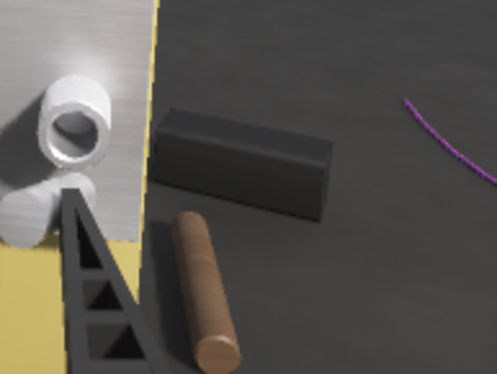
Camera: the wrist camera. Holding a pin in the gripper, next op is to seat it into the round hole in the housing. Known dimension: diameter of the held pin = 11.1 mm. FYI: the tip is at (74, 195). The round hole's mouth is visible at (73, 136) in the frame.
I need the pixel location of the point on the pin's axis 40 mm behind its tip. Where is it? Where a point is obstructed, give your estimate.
(29, 215)

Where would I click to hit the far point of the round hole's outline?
(71, 159)

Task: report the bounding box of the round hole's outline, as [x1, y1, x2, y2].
[49, 112, 98, 159]

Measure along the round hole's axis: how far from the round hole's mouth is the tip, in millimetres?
10.0 mm

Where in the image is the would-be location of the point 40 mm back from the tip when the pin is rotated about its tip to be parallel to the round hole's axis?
(67, 286)

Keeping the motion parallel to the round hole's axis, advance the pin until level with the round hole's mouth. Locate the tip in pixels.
(76, 177)

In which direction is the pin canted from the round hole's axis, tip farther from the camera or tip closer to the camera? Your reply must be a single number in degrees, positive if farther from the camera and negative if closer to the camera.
+19

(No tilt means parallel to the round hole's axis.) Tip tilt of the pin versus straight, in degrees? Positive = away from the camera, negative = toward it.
+19°

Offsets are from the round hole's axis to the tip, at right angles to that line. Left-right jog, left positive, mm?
1.7 mm

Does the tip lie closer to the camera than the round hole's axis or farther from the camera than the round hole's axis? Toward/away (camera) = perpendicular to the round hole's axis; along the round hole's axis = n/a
Farther

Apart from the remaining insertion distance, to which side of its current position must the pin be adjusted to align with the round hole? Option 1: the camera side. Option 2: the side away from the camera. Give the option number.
1

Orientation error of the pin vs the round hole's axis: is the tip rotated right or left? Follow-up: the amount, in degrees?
Right, 13°

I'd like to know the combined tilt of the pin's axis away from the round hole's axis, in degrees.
23°
